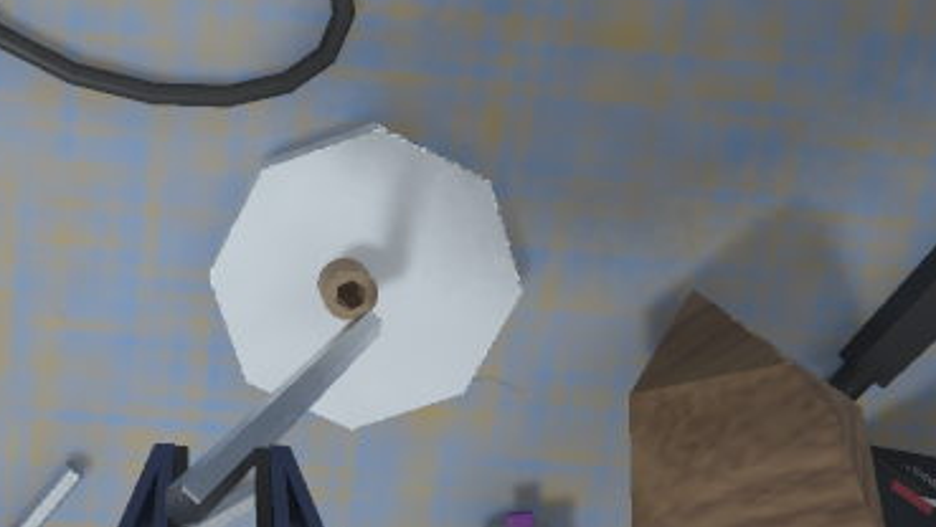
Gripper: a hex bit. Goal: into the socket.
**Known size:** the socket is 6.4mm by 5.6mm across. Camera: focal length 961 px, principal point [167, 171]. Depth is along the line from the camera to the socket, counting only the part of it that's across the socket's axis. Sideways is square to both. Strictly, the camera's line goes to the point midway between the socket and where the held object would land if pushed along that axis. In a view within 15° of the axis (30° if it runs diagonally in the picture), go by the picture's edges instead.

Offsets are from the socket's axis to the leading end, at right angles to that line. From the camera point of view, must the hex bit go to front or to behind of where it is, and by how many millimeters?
To front, 4.2 mm
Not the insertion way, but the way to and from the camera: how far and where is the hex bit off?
4.2 mm too far from the camera
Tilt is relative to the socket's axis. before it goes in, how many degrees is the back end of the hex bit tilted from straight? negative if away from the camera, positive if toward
+17°
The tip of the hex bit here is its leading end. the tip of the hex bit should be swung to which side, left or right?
left
